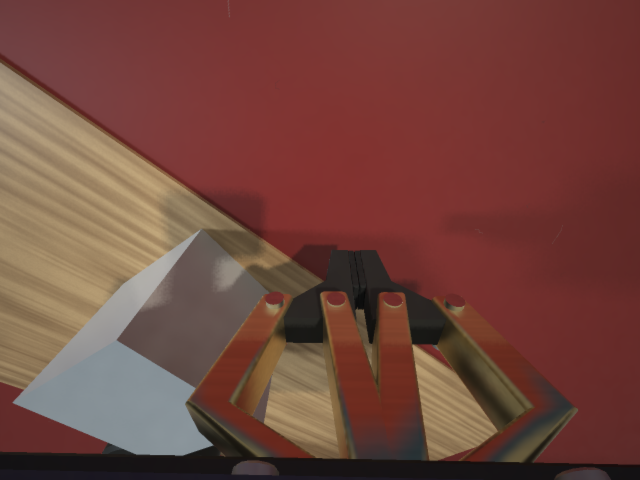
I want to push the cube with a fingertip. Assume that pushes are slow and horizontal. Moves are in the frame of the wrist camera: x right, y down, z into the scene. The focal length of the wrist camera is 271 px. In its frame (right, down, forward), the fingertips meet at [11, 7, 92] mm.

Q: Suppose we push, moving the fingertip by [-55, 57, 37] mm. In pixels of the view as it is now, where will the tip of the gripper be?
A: [229, 373]

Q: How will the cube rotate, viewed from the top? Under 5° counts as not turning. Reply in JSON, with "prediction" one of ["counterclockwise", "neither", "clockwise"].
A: {"prediction": "clockwise"}

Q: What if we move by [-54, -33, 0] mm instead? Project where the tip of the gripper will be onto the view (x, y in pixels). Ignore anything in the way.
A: [195, 165]
